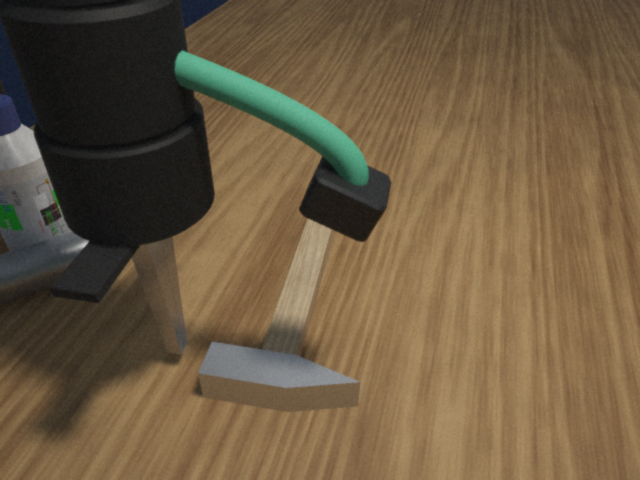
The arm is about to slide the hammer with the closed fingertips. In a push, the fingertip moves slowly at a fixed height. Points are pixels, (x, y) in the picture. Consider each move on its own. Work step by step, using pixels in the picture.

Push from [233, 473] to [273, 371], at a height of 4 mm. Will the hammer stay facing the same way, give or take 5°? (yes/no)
Center of mass: [274, 358]
Looking along the push, its line passes 1 mm right of the center of mass.
That leaves almost no lever to turn it.
Answer: yes

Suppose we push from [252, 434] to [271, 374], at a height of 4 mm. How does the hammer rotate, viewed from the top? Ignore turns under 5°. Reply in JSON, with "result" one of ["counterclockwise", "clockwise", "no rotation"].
Center of mass: [274, 358]
Looking along the push, its line passes 1 mm left of the center of mass.
That leaves almost no lever to turn it.
Answer: {"result": "no rotation"}

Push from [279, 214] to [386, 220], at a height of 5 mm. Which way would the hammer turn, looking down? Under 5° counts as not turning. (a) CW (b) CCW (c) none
Center of mass: [274, 358]
Looking along the push, its line passes 165 mm left of the center of mass.
Pushing on the left turns it clockwise.
Answer: a

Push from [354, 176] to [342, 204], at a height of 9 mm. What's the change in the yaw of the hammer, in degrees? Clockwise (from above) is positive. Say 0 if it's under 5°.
Center of mass: [274, 358]
Looking along the push, its line passes 1 mm left of the center of mass.
That leaves almost no lever to turn it.
Answer: 0
